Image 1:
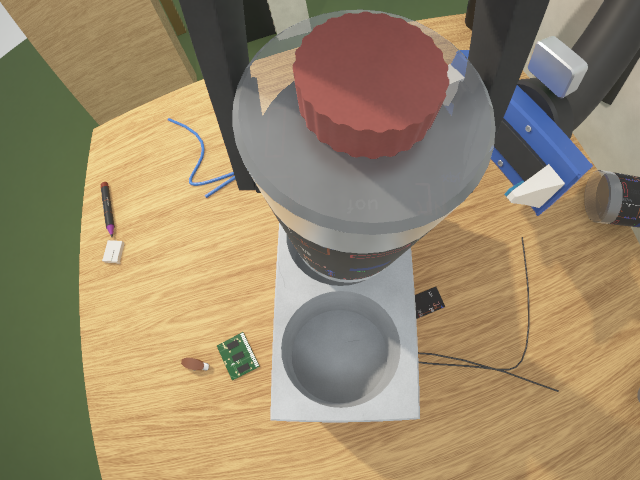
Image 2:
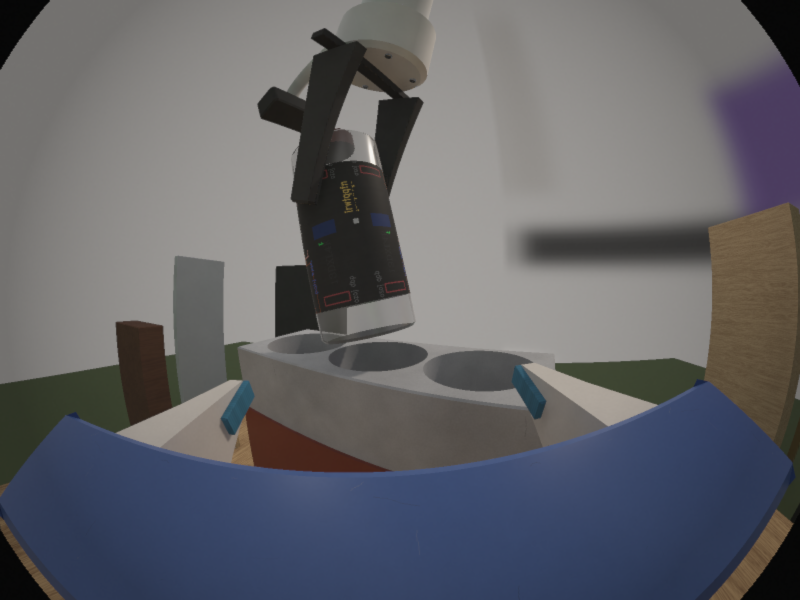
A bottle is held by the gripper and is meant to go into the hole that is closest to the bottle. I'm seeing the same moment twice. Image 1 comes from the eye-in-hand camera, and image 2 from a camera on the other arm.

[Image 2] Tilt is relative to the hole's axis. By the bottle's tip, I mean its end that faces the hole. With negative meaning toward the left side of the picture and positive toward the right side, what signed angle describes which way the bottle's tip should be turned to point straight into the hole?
-9.8°
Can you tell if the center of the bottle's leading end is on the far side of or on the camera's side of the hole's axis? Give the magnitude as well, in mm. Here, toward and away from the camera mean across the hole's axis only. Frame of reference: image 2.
1.5 mm to the camera's side
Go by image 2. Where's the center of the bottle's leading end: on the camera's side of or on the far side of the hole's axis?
Camera's side
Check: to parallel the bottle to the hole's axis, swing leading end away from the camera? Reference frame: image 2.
Yes
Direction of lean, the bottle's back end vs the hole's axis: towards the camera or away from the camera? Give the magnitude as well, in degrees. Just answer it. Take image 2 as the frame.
7.1° away
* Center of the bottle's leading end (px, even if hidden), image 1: (347, 227)
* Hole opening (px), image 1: (340, 233)
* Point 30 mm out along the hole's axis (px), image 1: (341, 210)
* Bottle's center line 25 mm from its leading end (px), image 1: (349, 216)
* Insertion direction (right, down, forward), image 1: [0.02, 0.41, 0.91]
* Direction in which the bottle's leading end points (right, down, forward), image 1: [0.02, 0.21, 0.98]
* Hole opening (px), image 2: (378, 354)
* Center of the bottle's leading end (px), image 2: (369, 333)
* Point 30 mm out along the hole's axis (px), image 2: (376, 310)
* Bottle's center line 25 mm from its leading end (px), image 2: (361, 296)
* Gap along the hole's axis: 15.2 mm
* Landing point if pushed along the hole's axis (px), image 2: (370, 355)
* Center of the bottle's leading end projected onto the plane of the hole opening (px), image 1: (346, 238)
